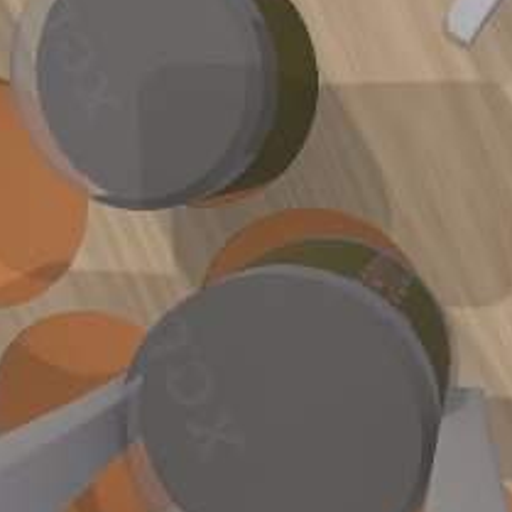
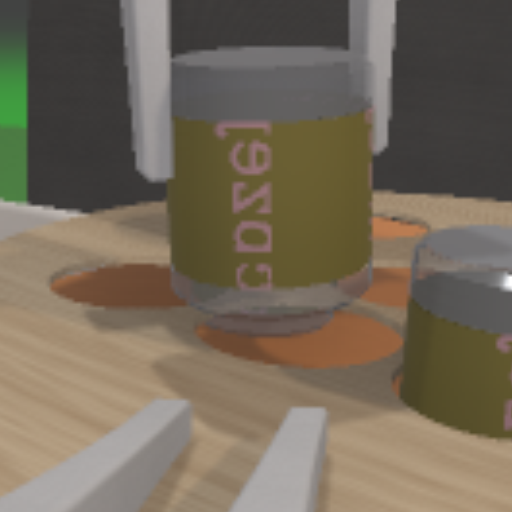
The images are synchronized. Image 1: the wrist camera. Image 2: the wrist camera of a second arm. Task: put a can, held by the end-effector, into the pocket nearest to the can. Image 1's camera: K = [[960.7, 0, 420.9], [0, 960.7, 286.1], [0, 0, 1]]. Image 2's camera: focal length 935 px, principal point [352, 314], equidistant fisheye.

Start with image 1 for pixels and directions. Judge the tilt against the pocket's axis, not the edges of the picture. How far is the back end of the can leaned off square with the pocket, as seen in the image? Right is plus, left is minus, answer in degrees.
5°

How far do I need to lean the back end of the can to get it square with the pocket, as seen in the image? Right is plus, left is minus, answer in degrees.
-5°

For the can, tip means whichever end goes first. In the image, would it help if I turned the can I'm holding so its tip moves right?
Yes

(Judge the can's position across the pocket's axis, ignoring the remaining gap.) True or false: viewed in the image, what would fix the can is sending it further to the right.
False

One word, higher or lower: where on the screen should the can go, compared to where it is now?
higher

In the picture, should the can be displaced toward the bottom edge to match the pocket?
No
